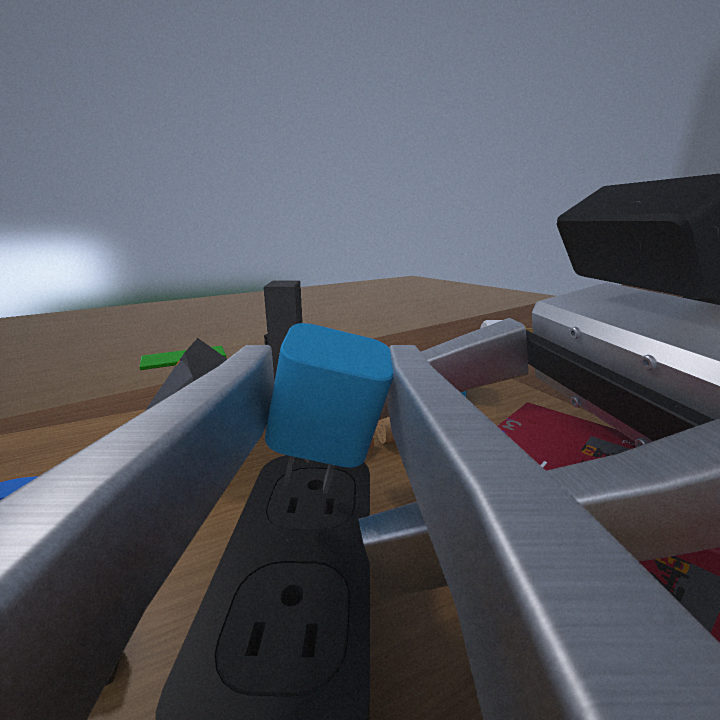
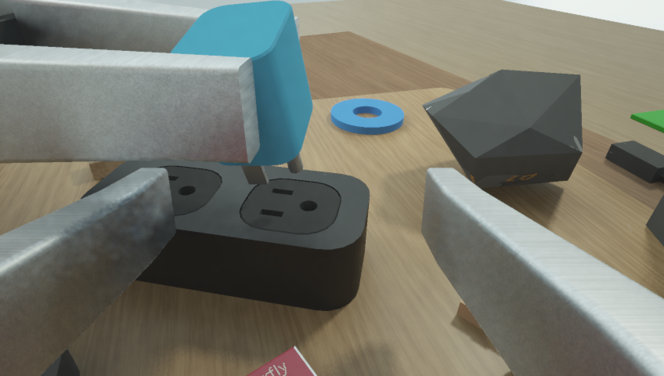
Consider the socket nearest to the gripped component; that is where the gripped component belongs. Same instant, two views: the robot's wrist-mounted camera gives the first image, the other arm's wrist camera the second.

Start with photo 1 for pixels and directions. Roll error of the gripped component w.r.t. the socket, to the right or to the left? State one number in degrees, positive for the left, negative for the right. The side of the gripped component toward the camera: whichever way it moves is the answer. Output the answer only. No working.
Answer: -1
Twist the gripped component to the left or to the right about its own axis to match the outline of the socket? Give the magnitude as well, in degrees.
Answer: left, 1°
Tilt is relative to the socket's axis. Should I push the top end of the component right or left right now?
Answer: Left
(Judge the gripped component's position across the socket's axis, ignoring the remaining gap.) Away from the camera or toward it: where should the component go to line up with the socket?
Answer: Away from it
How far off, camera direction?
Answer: 3.7 mm too close to the camera.
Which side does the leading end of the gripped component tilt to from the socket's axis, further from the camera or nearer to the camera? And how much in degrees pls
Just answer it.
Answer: further, 10°
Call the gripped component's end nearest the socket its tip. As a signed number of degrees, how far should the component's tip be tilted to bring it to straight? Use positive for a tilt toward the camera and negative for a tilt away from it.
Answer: +10°
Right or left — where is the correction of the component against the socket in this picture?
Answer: Right
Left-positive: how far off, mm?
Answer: 1.1 mm
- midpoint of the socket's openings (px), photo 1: (313, 495)
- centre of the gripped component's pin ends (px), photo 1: (308, 471)
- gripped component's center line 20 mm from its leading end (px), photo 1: (320, 424)
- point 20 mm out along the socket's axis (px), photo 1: (310, 447)
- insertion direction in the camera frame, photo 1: [0.00, 0.94, 0.34]
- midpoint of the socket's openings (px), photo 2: (291, 203)
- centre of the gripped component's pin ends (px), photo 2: (279, 169)
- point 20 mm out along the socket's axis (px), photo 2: (289, 152)
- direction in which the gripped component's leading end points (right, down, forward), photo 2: [0.15, 0.68, 0.72]
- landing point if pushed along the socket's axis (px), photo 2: (281, 201)
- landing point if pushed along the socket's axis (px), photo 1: (310, 503)
